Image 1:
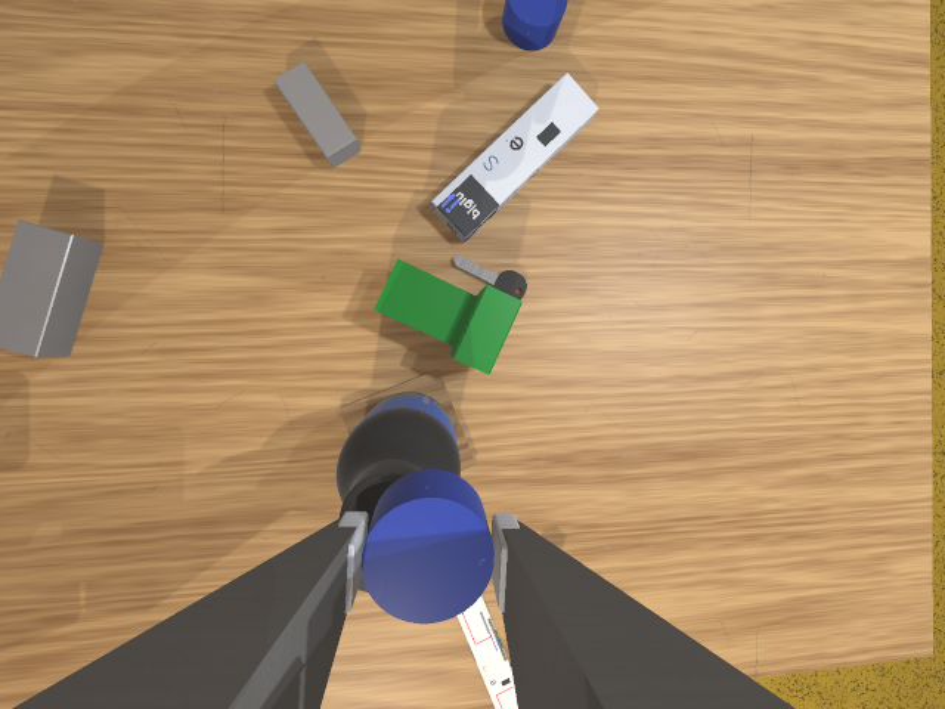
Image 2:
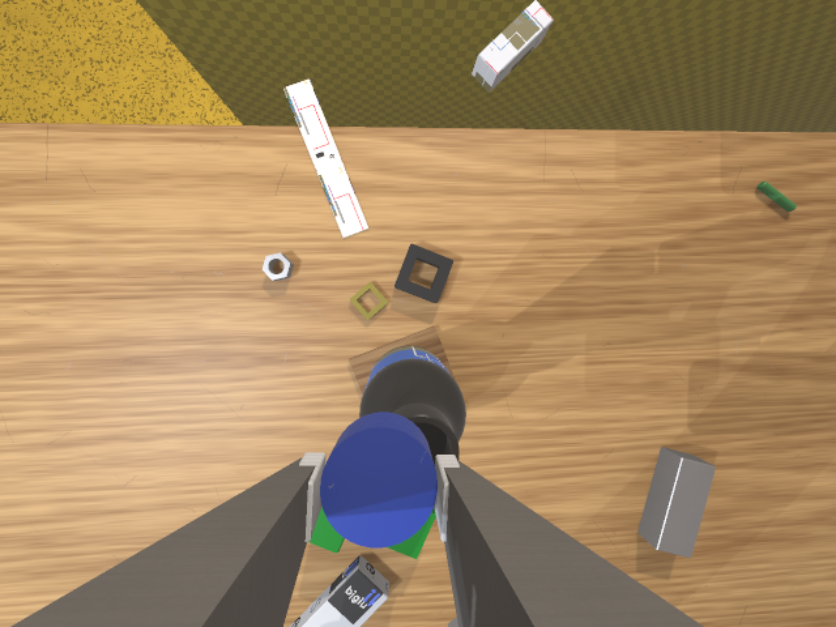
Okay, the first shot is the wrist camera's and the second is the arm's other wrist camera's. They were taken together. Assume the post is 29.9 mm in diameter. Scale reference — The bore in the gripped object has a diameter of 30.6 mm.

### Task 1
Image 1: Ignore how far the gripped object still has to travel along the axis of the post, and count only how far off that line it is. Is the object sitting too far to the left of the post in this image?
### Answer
No
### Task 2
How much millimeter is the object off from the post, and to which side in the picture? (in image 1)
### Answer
13.4 mm to the right
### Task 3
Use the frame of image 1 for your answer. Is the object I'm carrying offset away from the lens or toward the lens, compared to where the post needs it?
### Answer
It's offset toward the lens.
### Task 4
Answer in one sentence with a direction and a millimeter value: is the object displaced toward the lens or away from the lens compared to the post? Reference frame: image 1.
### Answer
It is displaced 2.1 mm toward the lens.
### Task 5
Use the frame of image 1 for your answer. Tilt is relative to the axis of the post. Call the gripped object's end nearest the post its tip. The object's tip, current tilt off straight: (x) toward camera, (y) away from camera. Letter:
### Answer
x
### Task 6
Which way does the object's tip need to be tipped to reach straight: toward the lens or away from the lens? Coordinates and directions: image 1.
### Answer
Away from the lens, by 4°.
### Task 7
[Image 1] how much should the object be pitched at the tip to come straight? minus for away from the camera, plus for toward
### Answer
-4°
